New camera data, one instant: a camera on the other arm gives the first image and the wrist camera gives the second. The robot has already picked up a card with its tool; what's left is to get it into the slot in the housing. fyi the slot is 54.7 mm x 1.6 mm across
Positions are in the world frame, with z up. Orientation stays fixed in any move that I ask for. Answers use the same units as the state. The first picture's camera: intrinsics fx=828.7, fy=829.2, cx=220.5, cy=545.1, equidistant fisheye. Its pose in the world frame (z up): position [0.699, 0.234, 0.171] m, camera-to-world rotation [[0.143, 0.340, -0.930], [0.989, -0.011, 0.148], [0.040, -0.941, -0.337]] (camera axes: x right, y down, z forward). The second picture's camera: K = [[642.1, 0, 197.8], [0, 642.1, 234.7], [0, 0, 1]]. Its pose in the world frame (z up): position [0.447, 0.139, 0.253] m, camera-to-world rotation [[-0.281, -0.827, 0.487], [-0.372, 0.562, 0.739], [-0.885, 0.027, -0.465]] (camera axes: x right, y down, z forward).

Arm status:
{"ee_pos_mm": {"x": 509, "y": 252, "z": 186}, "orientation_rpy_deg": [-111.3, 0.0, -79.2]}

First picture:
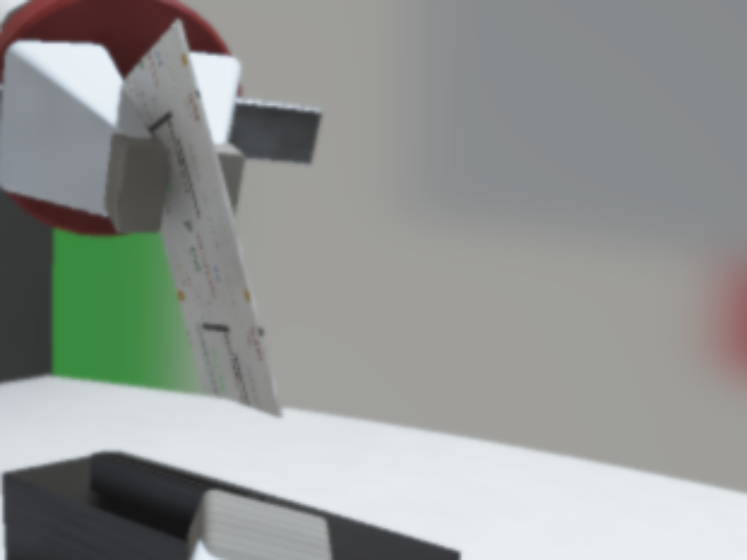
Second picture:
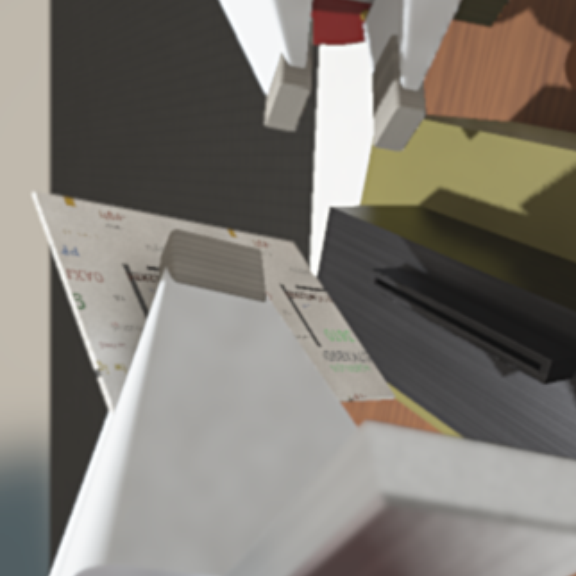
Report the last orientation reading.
[-111.3, 0.0, -79.2]
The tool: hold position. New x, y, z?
{"x": 509, "y": 252, "z": 186}
